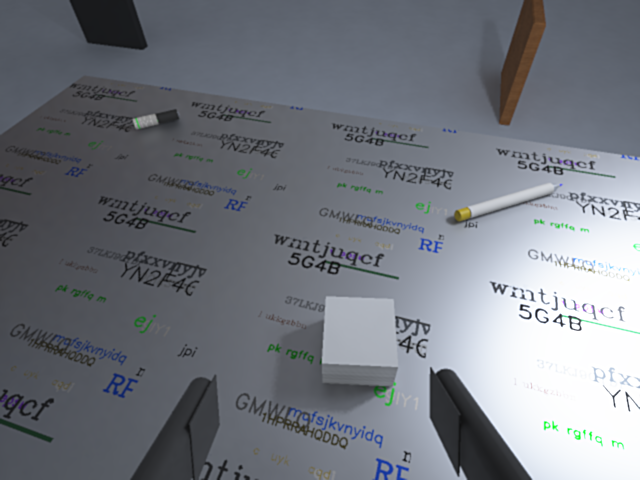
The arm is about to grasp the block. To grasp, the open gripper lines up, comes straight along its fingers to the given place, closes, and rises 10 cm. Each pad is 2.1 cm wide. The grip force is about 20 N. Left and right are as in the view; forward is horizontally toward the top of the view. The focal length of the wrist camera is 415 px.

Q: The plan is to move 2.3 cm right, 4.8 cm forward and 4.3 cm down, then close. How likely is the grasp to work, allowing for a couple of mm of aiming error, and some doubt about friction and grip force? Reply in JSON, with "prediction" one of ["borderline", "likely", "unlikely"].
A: {"prediction": "borderline"}
